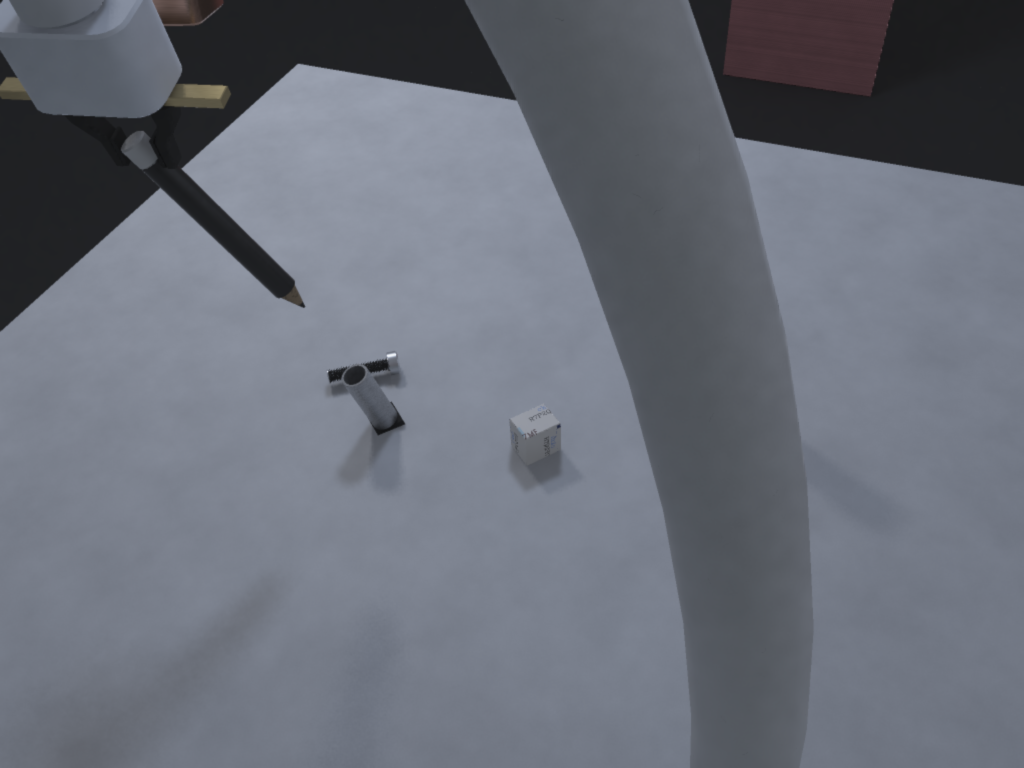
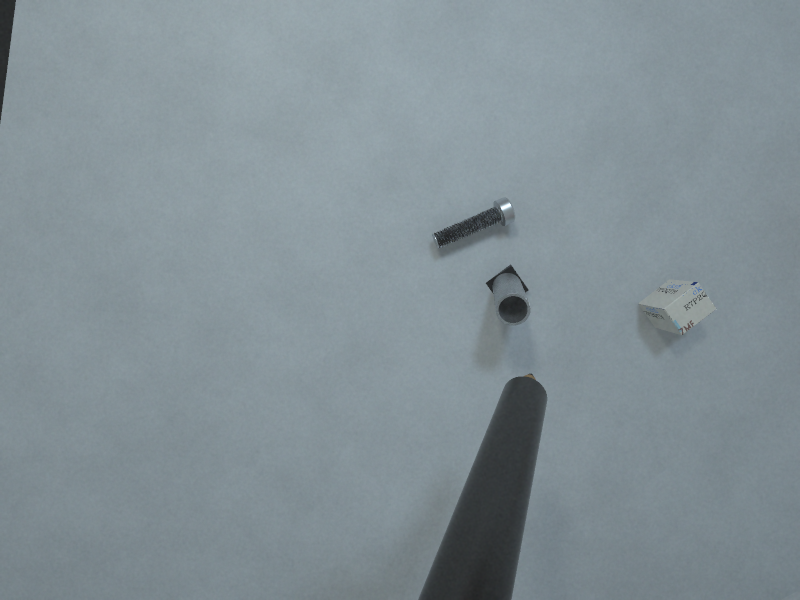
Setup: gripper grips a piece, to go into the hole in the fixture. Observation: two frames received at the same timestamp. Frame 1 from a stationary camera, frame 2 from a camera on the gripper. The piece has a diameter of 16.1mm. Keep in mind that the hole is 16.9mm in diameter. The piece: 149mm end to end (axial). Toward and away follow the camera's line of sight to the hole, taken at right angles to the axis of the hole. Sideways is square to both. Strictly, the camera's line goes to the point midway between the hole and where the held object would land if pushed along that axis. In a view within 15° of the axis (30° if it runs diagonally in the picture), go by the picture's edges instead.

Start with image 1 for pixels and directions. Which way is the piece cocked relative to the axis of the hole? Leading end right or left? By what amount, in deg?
9 deg right
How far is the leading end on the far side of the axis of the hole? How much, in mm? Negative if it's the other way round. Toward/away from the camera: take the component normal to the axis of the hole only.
-3.4
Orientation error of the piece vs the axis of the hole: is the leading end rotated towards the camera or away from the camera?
towards
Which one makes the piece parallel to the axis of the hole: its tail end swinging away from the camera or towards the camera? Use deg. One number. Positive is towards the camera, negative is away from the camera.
9
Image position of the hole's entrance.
(354, 375)
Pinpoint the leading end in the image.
(304, 307)
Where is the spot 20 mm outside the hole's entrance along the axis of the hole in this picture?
(342, 358)
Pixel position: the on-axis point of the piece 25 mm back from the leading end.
(279, 282)
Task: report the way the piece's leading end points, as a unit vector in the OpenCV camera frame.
[0.49, 0.56, 0.67]
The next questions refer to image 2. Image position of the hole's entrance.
(513, 309)
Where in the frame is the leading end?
(530, 375)
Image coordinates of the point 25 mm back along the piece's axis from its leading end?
(522, 403)
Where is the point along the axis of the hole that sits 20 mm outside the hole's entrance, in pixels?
(515, 320)
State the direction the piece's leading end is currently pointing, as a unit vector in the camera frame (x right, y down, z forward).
[0.40, -0.24, 0.89]
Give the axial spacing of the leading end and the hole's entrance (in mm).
80.7
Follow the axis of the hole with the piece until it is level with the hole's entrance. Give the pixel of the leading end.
(514, 315)
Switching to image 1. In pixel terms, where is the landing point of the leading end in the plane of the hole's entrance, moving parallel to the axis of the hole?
(355, 379)
